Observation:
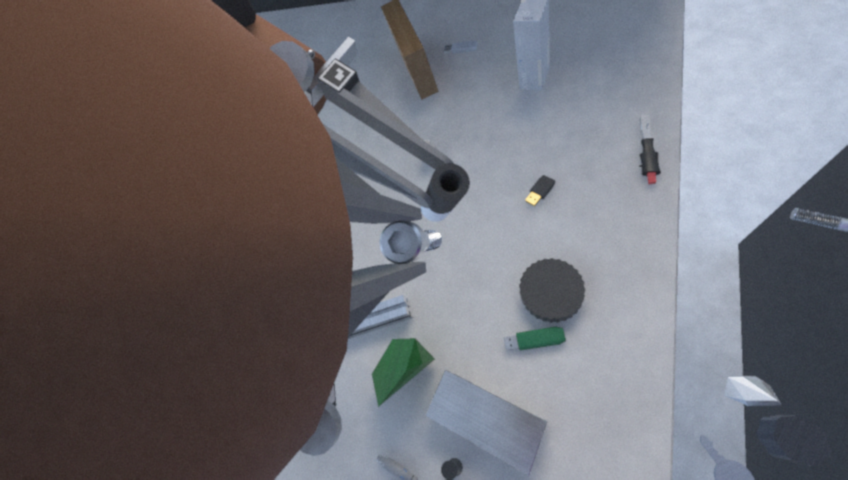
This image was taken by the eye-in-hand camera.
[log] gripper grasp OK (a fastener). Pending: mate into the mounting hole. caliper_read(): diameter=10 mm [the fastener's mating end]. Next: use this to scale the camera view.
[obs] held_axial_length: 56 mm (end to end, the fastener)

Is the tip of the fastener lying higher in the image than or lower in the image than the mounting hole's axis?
lower
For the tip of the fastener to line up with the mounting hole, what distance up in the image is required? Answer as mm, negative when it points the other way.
31.3
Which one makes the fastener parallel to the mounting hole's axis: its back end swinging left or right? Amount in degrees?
right, 18.4°
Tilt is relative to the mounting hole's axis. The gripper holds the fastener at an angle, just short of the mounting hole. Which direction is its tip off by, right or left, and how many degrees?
Right, 18.4 degrees
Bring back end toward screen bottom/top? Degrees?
Toward screen top, 7.7°
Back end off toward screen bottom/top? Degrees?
Toward screen bottom, 7.7°
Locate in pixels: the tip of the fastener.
[432, 240]
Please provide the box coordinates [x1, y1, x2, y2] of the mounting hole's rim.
[440, 172, 460, 192]
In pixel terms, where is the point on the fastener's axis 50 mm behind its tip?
[404, 242]
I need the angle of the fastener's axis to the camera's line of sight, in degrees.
11.7°
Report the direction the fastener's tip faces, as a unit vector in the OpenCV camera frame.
[0.21, 0.00, 0.98]
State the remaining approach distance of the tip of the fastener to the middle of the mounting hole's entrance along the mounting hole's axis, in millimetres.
4.1 mm
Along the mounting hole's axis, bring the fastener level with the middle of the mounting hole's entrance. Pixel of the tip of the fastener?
[431, 241]
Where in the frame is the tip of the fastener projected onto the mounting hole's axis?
[451, 179]
